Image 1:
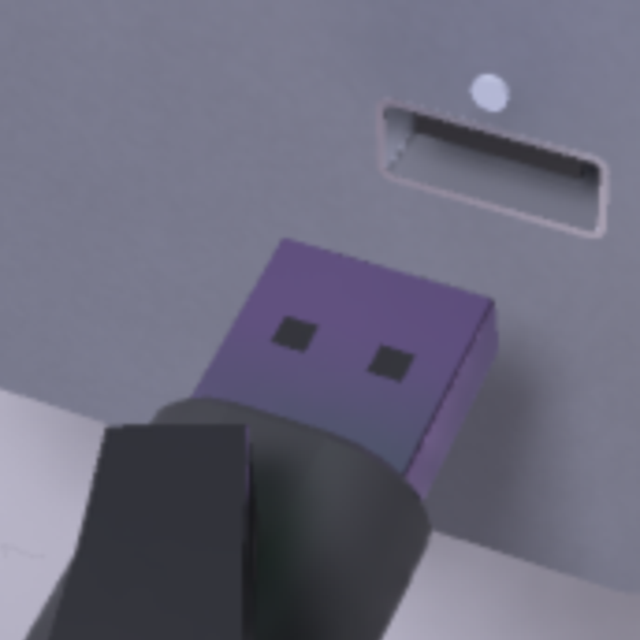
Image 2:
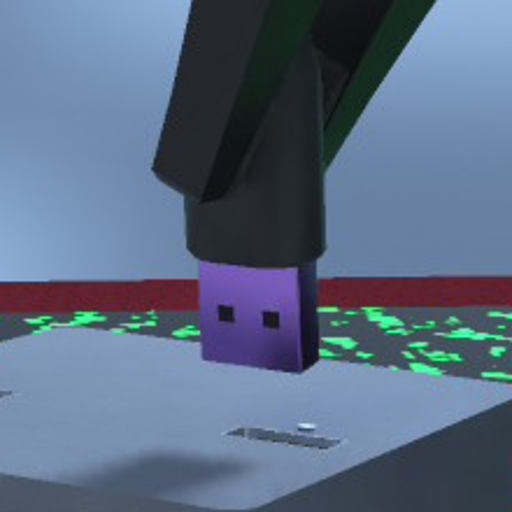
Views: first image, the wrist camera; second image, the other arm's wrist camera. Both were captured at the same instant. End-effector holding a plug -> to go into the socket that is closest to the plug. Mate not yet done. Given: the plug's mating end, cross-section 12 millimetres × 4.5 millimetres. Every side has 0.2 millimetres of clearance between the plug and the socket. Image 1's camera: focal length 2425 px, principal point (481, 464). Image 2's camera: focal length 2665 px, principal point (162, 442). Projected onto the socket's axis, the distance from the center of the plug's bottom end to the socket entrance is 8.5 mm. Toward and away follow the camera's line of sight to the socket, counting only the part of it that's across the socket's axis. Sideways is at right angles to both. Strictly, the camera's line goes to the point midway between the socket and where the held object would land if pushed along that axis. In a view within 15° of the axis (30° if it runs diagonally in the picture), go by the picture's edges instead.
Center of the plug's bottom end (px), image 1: (392, 291)
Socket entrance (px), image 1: (490, 168)
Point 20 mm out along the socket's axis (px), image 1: (329, 419)
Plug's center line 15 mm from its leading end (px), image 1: (269, 520)
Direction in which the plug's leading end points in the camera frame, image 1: [0.38, -0.78, 0.50]
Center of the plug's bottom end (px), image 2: (260, 361)
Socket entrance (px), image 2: (284, 438)
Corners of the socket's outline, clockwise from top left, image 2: (223, 434), (244, 426), (346, 441), (326, 450)
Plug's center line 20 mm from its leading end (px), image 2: (253, 178)
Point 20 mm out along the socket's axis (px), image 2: (291, 252)
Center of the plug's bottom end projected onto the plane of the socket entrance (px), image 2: (257, 439)
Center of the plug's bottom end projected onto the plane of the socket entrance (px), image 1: (456, 191)

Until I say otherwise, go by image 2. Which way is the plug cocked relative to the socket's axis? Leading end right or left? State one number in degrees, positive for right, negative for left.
4

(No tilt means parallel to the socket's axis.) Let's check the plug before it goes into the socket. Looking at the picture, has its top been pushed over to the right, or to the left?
Left

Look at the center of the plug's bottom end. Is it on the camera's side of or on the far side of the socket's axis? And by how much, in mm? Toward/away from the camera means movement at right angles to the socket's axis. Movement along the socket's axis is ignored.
Camera's side, 1.2 mm

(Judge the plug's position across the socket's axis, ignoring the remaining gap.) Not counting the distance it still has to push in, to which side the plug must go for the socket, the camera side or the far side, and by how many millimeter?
To the far side, 1.2 mm.

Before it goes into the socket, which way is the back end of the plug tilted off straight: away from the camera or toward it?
The back end is tilted 8° toward the camera.

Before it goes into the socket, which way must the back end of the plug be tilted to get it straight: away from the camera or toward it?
The back end must be tilted 8° away from the camera.

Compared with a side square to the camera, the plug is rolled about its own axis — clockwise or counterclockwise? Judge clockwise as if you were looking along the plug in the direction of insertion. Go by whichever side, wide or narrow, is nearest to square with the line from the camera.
Clockwise
